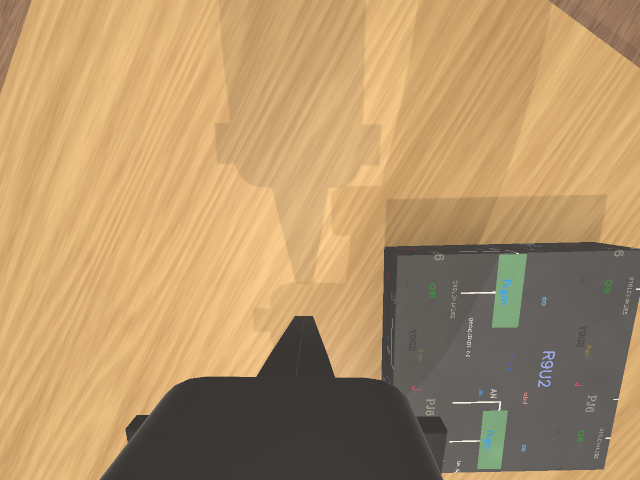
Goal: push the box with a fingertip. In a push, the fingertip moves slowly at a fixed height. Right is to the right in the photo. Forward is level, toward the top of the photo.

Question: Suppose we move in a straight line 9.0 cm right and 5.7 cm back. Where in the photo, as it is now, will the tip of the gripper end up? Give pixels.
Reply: [427, 390]

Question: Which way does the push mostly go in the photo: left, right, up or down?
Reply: right

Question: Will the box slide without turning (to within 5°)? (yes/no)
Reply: no

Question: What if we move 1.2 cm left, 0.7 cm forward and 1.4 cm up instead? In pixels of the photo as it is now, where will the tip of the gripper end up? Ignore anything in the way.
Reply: [283, 318]
